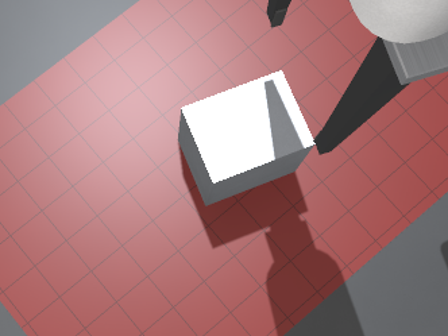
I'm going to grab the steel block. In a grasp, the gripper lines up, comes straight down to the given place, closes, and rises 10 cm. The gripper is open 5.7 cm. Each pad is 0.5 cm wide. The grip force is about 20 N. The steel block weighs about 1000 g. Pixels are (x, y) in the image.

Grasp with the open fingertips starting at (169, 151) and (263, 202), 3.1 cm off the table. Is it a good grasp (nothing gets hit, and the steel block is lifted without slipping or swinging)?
No
